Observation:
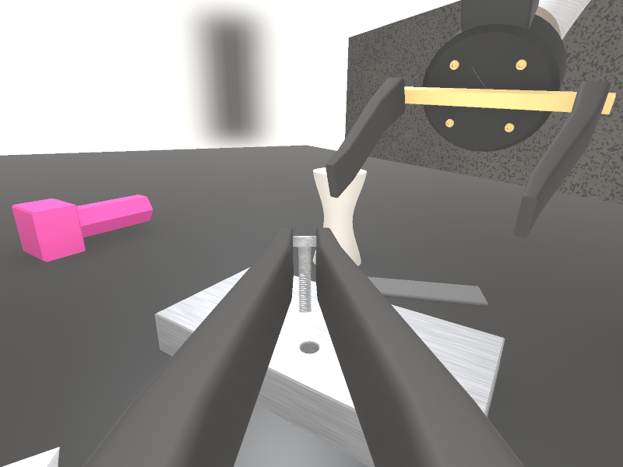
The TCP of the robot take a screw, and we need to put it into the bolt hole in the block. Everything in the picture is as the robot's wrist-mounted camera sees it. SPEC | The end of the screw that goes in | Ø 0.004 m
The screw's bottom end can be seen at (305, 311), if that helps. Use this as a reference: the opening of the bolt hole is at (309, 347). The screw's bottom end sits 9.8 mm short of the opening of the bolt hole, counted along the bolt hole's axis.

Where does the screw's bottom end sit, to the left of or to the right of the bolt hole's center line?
Left
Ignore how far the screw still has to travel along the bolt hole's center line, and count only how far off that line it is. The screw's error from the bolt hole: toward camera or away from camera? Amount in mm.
Away from camera, 4.3 mm.
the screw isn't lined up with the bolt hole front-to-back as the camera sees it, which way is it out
back, away from the camera
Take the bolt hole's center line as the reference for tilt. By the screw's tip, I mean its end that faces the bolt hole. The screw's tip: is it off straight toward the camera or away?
Toward, by 20°.
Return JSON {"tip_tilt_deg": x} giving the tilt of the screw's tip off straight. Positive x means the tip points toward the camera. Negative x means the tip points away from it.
{"tip_tilt_deg": 20}
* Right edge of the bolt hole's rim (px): (318, 347)
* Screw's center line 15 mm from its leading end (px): (304, 262)
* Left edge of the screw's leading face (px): (298, 311)
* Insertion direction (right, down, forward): [-0.01, 0.95, 0.32]
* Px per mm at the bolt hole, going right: 3.3
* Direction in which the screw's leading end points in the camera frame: [0.01, 1.00, -0.02]
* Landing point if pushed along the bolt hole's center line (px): (305, 338)
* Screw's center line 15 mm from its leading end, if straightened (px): (305, 266)
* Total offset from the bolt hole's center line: 4.5 mm
